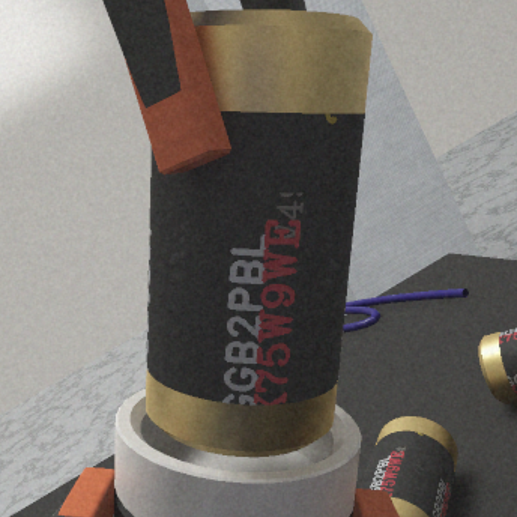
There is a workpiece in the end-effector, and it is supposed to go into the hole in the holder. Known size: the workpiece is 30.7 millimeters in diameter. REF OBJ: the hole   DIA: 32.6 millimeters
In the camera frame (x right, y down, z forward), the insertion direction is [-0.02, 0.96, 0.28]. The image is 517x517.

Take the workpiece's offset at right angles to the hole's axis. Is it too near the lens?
Yes
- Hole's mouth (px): (236, 419)
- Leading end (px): (237, 419)
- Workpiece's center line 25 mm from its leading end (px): (246, 272)
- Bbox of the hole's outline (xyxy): [140, 383, 334, 466]
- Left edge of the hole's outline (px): (141, 411)
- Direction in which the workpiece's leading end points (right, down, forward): [-0.02, 0.96, 0.28]
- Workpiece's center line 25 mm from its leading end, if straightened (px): (246, 272)
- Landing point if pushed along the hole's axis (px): (237, 427)
